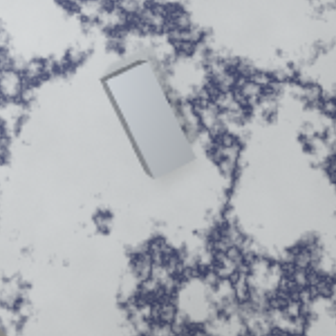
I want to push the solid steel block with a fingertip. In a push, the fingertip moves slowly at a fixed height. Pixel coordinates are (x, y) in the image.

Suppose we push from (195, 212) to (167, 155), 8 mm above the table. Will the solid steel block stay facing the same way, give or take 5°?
Yes.
